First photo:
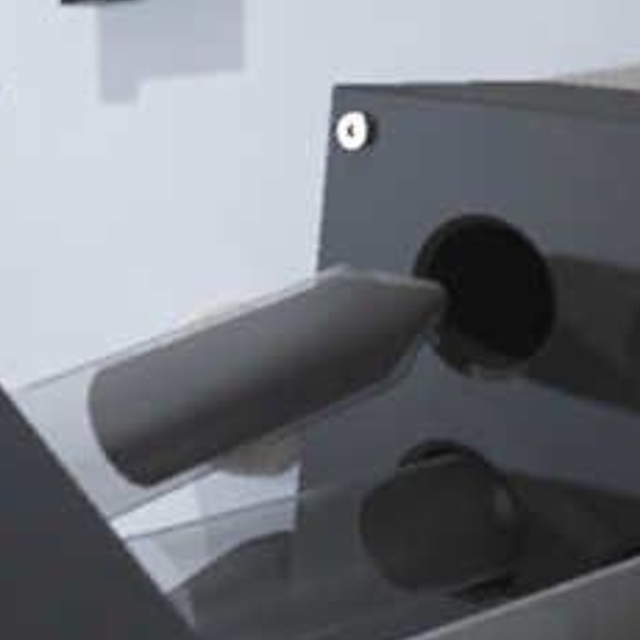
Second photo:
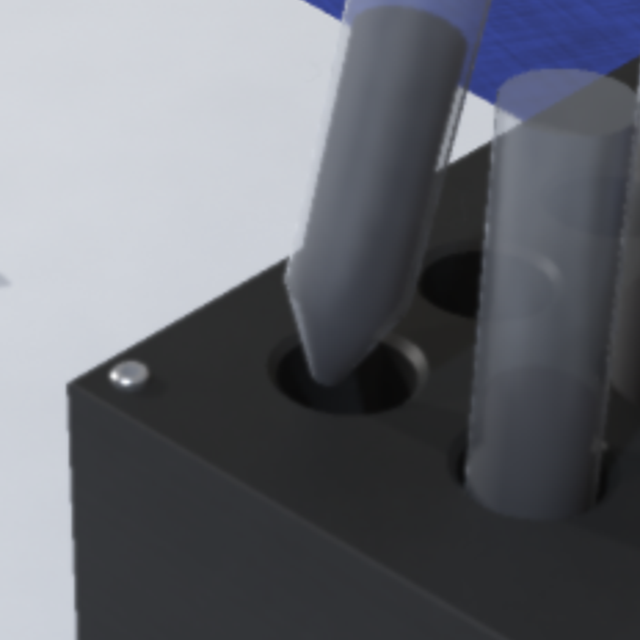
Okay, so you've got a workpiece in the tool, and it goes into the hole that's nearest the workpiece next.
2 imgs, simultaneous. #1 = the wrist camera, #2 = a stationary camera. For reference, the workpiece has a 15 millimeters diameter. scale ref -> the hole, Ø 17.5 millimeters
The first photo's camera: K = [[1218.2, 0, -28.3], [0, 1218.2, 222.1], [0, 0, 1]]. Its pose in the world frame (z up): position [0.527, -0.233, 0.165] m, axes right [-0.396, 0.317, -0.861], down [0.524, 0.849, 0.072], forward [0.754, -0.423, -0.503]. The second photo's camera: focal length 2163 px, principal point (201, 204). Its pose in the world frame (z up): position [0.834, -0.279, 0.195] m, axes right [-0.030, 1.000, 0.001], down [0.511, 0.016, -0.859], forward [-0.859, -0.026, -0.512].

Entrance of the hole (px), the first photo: (479, 297)
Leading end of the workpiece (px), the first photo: (433, 297)
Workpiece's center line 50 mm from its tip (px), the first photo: (112, 433)
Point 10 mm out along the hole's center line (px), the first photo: (422, 306)
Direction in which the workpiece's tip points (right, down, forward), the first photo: [0.83, -0.24, 0.50]
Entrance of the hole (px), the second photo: (347, 367)
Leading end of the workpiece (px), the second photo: (327, 375)
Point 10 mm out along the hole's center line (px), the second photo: (350, 299)
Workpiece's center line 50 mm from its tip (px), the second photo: (413, 20)
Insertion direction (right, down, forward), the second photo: [0.00, 0.86, 0.51]
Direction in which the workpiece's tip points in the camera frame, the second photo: [-0.15, 0.81, 0.57]
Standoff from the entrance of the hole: 1.8 mm
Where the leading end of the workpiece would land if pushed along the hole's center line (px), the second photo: (326, 387)
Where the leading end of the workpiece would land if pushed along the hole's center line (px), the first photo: (443, 295)
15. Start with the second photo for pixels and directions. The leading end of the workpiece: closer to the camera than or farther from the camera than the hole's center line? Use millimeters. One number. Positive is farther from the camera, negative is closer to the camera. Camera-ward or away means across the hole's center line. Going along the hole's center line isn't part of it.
-4.4
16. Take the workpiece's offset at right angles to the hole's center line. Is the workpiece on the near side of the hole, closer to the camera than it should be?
Yes
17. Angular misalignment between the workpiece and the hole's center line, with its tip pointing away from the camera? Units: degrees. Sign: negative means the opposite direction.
4
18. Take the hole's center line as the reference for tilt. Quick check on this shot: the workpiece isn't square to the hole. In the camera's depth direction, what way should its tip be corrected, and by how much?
Toward the camera, 4°
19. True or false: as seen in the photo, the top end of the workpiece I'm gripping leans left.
False
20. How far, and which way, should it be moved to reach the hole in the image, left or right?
2.4 mm right
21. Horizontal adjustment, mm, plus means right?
2.4 mm
